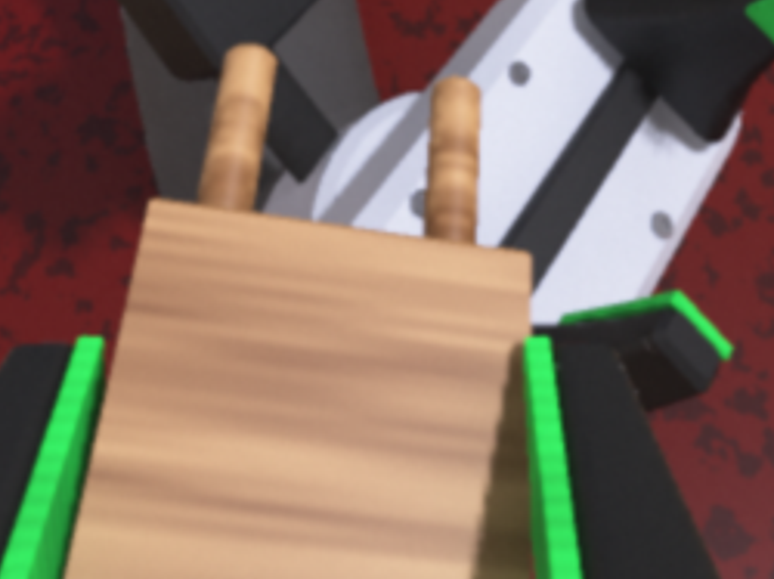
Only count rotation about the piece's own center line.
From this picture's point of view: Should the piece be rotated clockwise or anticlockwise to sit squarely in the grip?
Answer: Anticlockwise
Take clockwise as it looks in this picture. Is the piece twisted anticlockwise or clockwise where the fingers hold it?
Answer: Clockwise
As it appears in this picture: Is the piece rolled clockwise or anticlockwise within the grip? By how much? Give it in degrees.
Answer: 11° clockwise
